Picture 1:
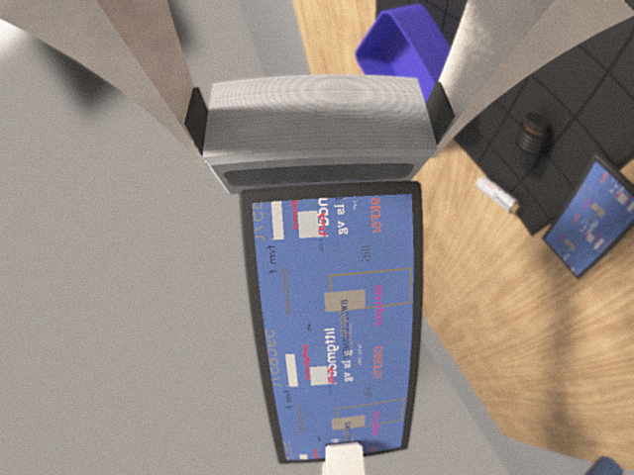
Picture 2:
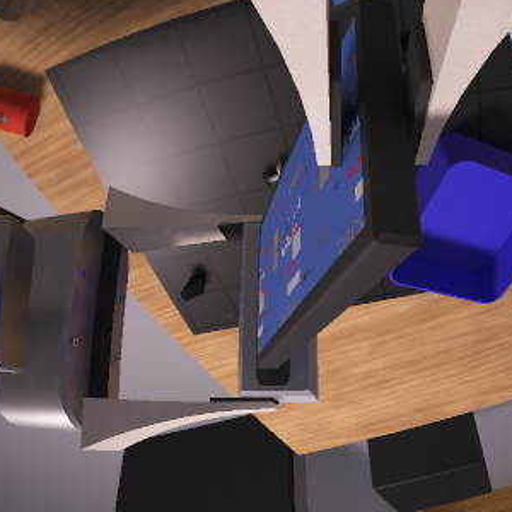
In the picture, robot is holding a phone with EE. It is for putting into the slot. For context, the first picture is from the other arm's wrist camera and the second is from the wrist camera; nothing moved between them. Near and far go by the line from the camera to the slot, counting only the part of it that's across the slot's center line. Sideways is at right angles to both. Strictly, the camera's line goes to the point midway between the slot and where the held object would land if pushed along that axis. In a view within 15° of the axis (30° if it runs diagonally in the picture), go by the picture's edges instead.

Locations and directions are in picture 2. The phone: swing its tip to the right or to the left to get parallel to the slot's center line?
right
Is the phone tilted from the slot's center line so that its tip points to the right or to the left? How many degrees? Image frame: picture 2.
17° left
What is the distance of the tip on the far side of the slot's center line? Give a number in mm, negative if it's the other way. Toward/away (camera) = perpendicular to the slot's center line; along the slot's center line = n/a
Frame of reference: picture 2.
+4.1
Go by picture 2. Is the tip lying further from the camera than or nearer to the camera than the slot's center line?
further
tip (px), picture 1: [331, 184]
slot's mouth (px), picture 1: [320, 174]
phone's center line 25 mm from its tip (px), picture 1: [335, 252]
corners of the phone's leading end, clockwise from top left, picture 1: [242, 189], [417, 180], [410, 181], [246, 190]
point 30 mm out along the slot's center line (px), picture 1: [326, 254]
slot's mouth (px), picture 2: [273, 304]
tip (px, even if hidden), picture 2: [267, 293]
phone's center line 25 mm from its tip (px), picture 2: [279, 273]
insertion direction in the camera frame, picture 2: [-0.03, 0.30, 0.95]
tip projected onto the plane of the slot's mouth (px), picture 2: [269, 296]
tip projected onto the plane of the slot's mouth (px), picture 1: [330, 171]
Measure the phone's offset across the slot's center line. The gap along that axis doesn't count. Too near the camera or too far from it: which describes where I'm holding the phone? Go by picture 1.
Too near the camera.
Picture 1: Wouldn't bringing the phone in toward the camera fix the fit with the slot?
No
